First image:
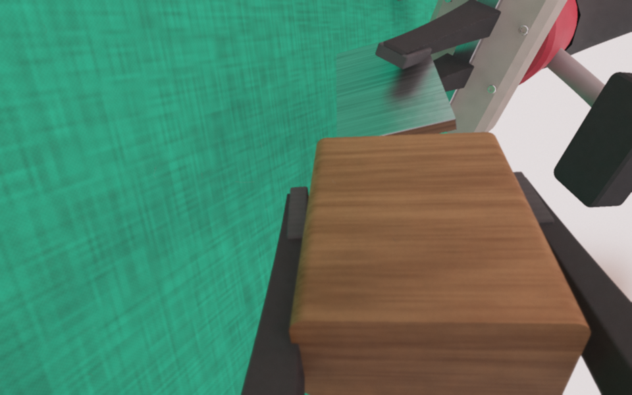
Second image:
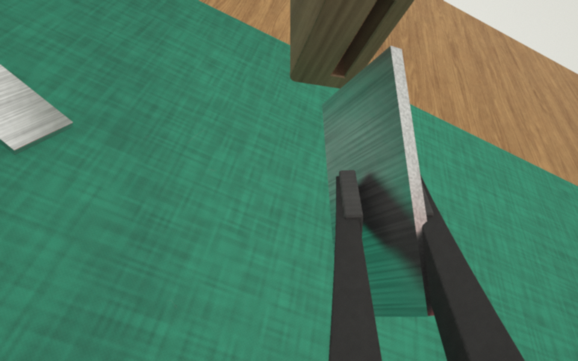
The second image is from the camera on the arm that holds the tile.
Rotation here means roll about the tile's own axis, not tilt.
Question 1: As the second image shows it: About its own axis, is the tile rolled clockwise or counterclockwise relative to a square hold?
clockwise
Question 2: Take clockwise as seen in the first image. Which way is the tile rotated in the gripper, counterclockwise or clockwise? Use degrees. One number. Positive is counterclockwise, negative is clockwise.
31
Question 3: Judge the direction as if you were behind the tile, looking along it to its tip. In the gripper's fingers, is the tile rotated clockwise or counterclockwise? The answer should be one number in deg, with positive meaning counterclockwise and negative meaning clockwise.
-31
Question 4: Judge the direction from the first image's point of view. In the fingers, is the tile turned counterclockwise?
yes
